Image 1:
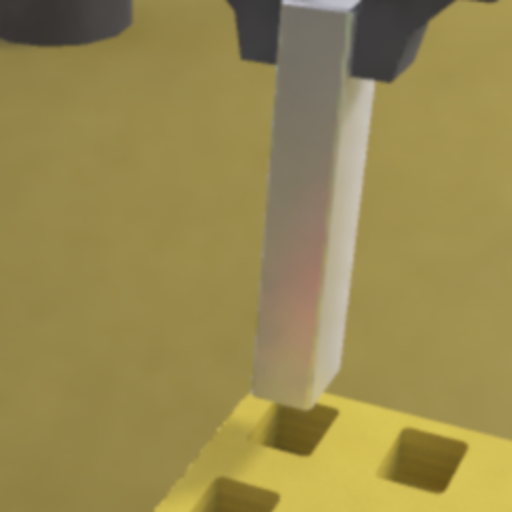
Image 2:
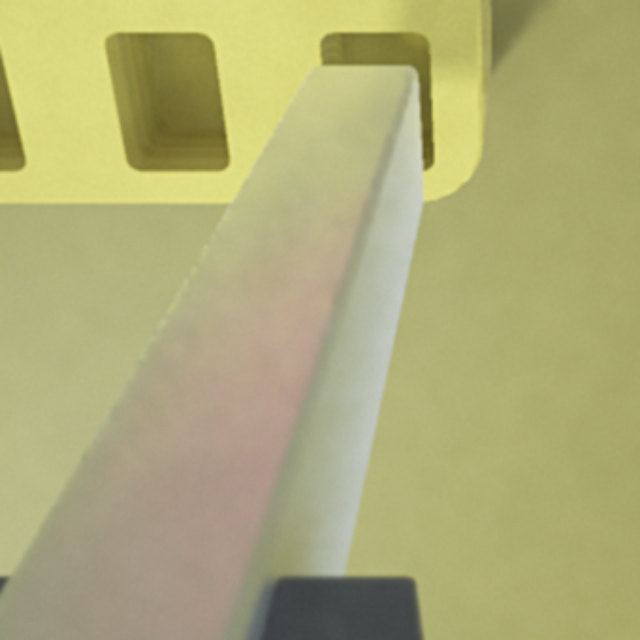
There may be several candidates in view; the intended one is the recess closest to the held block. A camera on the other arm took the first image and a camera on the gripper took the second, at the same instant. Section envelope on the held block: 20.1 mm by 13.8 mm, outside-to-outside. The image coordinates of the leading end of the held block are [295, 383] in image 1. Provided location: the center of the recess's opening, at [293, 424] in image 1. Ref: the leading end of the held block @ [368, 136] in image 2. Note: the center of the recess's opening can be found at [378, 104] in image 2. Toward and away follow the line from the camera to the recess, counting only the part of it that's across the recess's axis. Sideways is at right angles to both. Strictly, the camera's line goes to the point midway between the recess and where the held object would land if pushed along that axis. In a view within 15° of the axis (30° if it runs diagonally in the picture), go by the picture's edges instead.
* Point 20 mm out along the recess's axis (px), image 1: [301, 349]
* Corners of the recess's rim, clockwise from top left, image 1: [279, 393], [342, 409], [308, 458], [243, 440]
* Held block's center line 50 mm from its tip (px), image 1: [316, 171]
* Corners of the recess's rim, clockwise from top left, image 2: [318, 32], [429, 32], [435, 172], [331, 172]
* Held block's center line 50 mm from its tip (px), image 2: [270, 402]
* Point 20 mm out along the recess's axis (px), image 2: [354, 169]
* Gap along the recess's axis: 11.4 mm
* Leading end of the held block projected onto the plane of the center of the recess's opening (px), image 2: [381, 101]
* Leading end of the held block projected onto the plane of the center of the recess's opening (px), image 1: [291, 425]

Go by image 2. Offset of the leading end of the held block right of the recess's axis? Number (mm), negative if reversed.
0.2

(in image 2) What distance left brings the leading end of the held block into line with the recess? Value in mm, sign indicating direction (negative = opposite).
0.2

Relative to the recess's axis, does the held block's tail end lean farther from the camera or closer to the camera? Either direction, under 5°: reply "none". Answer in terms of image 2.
none
